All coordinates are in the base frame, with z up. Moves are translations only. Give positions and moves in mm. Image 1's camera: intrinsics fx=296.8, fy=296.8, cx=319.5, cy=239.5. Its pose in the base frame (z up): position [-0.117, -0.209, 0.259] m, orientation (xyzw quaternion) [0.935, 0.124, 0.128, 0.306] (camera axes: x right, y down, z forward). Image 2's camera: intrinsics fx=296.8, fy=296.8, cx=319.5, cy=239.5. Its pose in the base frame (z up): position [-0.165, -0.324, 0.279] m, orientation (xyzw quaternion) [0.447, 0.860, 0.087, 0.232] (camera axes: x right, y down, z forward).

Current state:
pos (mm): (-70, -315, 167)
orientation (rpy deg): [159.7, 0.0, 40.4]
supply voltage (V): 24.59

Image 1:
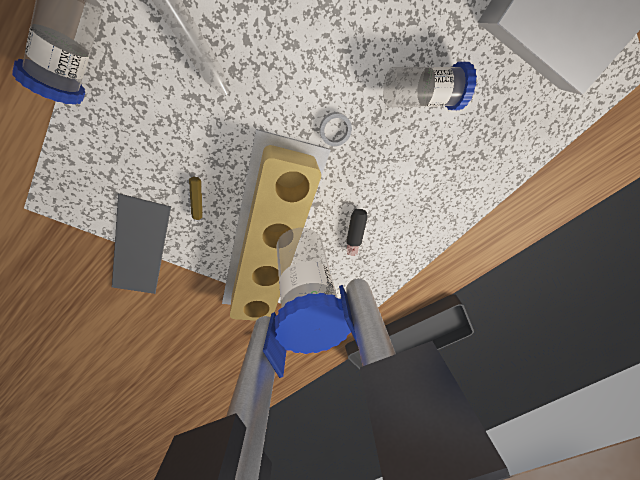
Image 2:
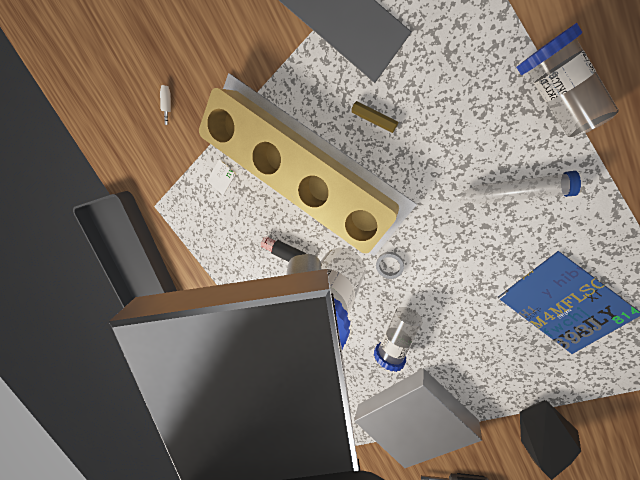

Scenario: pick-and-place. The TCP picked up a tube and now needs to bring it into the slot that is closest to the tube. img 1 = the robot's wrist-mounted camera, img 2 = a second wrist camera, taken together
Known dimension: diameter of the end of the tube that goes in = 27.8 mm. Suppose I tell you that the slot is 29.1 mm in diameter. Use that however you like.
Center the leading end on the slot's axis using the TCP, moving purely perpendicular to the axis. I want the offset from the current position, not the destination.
(5, -4, 0)
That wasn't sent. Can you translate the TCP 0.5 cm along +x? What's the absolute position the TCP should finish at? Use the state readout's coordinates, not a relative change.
(-65, -315, 167)
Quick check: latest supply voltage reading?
24.59 V
